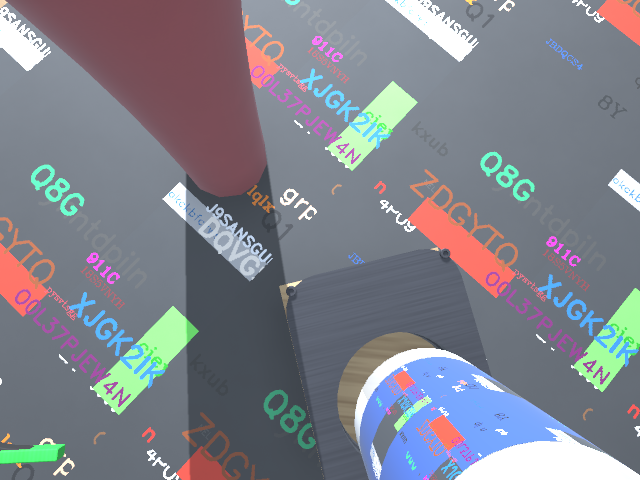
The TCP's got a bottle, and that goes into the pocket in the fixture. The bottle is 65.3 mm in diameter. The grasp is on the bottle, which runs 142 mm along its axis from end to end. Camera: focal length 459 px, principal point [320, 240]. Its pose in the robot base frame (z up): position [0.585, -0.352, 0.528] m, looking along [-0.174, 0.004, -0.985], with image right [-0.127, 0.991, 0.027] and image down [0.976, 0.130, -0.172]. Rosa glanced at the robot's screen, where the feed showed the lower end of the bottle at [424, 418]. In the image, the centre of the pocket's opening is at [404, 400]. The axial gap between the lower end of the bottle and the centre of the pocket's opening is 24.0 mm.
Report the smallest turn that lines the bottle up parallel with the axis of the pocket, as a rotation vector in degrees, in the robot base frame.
[2, -8, 0]
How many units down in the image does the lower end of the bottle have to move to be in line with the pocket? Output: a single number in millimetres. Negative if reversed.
-3.8
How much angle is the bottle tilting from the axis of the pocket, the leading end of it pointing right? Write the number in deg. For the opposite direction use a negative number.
-1
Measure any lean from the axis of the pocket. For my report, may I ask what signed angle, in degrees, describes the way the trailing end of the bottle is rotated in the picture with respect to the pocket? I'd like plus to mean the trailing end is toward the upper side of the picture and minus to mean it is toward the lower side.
-9°
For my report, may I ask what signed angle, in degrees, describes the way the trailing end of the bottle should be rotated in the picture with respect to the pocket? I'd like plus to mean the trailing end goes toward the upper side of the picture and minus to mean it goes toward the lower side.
+9°
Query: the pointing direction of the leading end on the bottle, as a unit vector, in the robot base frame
[-0.15, -0.04, -0.99]
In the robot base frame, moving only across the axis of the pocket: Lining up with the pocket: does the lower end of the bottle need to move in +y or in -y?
-y
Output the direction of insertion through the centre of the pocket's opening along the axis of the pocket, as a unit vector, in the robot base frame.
[0.00, 0.00, -1.00]
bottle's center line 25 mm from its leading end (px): [441, 441]
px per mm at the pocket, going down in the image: 2.0
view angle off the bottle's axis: 25 degrees
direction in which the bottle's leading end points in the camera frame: [-0.05, 0.02, 1.00]
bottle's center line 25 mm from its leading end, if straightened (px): [440, 431]
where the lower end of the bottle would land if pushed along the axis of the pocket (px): [412, 408]
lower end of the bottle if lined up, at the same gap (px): [415, 409]
